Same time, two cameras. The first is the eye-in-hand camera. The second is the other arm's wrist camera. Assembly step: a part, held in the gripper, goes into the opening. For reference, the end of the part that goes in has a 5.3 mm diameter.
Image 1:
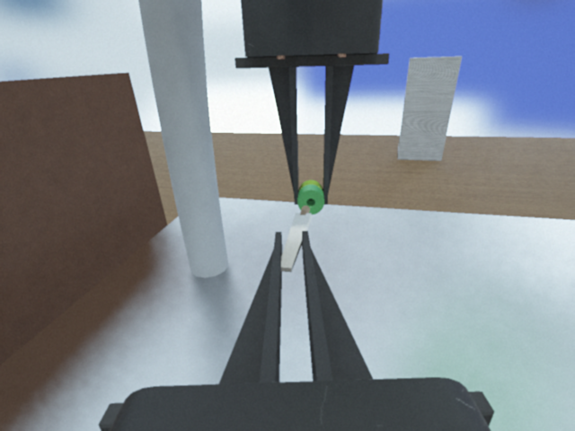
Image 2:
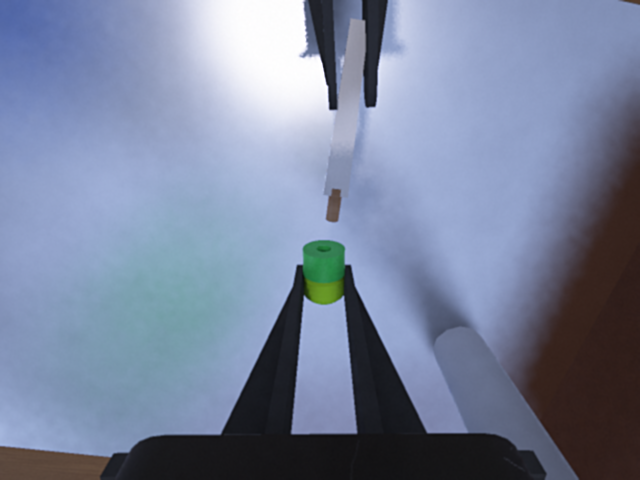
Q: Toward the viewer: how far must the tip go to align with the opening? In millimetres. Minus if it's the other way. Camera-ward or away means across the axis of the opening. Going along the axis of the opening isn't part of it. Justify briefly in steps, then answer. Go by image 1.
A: Image 1: tip at (305, 209), opening at (310, 202)
Image 2: tip at (331, 220), opening at (323, 248)
Let g be the gap along the axis, d the offset away from image 1's camera, and s the offset to the right in image 1
s ≈ -3.3 mm
In image 1 it looks 4.1 mm out along the axis: 0.37 g + 0.93 d + 0.02 s = 4.1
In image 2 it looks 11.7 mm out along the axis: 0.9 g + 0.43 d + 0.01 s = 11.7
Solving: g = 13.5 mm, d = -0.9 mm
So: -0.9
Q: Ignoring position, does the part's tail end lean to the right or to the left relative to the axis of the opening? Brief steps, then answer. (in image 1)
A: Tip at (305, 209)
50 mm back along its center line: (292, 247)
If it were straight, that would be at (304, 248)
The difference has a component of 12.0 px to the left
At about 2.0 px/mm, that's 12.0 / 2.0 = 6.0 mm
Its tail end leans asin(6.0 / 50) = 7° that way, so its tip points to the right
So: Left
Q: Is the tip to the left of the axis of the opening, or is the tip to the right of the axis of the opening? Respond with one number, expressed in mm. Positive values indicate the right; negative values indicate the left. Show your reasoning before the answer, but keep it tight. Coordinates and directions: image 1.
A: Tip at (305, 209), opening at (310, 202)
Gap along the axis ≈ 13.3 mm
Pushed straight in, it lands at (306, 201)
Its miss has a component of 4.9 px to the left
Scale that way ≈ 1.46 px/mm
Offset = 4.9 / 1.46 = 3.4 mm
So: -3.4
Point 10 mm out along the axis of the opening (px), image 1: (310, 208)
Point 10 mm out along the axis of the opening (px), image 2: (323, 226)
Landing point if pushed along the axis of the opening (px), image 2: (331, 249)
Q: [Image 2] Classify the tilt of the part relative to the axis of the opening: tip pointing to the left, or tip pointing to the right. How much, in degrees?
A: Left, 7 degrees
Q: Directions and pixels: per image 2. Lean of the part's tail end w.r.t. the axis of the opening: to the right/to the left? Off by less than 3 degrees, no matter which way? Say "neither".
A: Right
